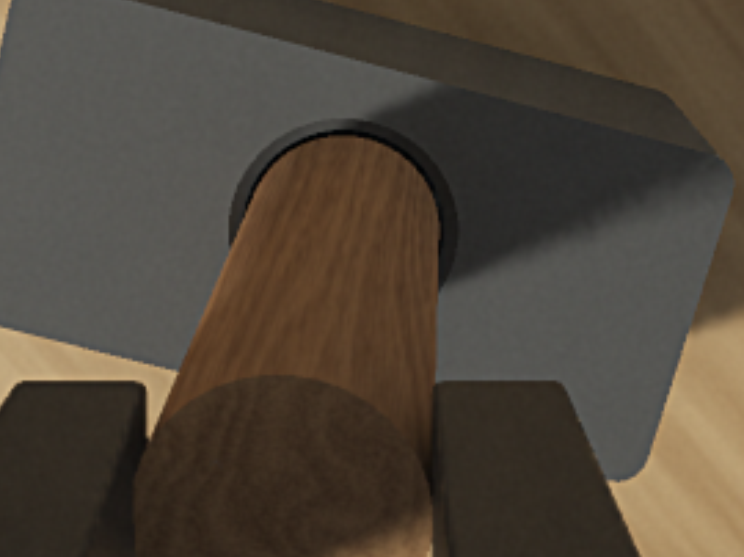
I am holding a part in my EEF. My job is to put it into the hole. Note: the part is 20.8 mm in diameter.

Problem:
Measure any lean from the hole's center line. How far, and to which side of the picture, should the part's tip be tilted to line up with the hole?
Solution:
2° to the left

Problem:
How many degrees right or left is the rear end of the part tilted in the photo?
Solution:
2° left.
